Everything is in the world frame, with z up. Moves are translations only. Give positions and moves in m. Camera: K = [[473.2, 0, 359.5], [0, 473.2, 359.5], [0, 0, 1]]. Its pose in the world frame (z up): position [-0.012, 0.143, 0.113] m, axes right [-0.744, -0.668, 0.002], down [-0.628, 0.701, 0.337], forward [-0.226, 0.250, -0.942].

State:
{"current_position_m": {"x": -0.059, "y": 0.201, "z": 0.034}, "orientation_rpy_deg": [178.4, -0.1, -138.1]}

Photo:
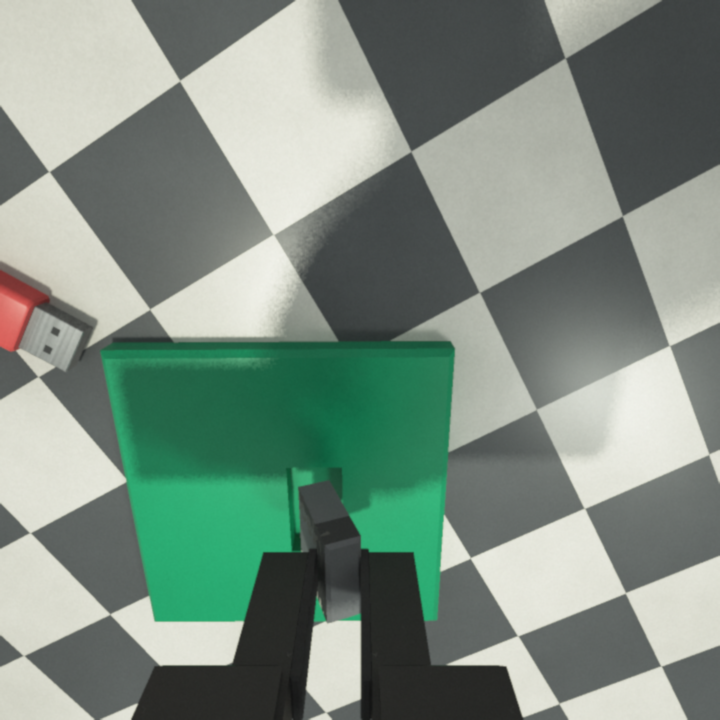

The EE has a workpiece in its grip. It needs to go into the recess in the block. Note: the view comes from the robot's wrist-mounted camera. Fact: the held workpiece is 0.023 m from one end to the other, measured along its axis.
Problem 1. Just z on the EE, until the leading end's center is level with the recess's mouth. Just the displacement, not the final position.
{"x": 0.000, "y": 0.000, "z": -0.010}
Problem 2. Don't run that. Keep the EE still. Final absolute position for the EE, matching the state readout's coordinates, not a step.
{"x": -0.059, "y": 0.201, "z": 0.034}
